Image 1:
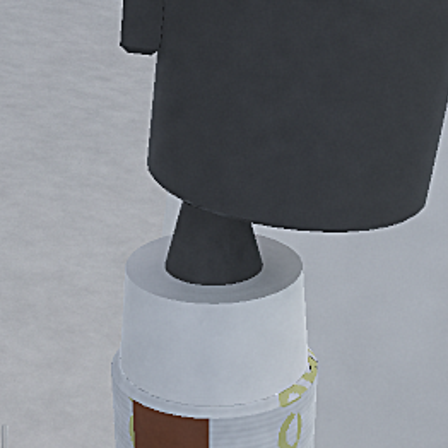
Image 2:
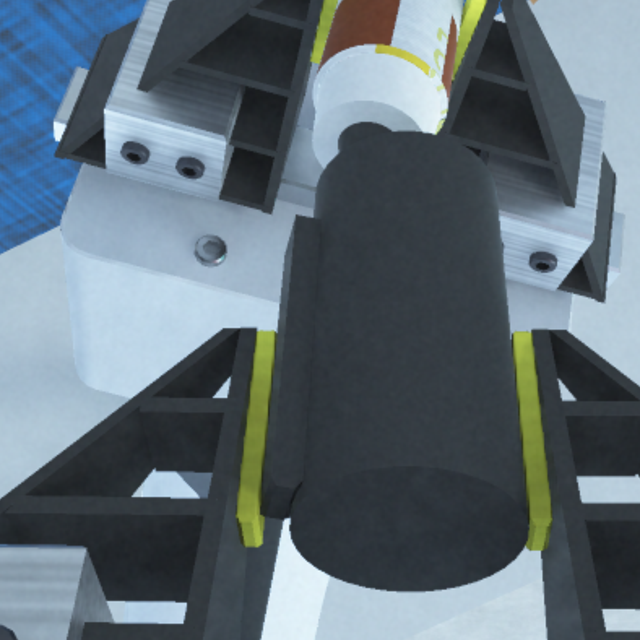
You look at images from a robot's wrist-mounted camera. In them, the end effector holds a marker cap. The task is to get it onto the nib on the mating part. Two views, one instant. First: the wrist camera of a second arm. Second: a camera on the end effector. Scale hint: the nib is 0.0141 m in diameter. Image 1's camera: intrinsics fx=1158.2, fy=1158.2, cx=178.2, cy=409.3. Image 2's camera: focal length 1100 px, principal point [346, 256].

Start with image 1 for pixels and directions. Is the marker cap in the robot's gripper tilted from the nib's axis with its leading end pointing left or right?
Left

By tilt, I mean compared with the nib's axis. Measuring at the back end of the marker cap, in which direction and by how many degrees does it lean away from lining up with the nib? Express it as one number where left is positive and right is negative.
-6.8°

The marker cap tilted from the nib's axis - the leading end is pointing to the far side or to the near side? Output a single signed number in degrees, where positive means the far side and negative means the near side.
-2.1

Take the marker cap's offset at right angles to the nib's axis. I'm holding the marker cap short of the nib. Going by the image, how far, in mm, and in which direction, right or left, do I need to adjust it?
4.9 mm, left

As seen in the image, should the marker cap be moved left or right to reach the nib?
Left
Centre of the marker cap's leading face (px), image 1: [285, 181]
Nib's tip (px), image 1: [213, 197]
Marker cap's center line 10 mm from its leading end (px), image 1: [308, 31]
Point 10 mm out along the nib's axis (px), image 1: [213, 51]
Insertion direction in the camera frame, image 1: [0.02, 0.85, 0.52]
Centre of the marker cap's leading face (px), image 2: [405, 200]
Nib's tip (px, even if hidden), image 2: [362, 177]
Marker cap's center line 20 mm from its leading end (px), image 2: [406, 346]
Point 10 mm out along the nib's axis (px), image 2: [348, 244]
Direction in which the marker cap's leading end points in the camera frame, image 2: [0.03, -0.71, 0.70]
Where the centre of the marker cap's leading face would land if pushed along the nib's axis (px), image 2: [407, 191]
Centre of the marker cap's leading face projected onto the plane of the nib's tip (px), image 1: [285, 199]

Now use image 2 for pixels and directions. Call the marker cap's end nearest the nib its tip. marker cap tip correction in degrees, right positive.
7.0
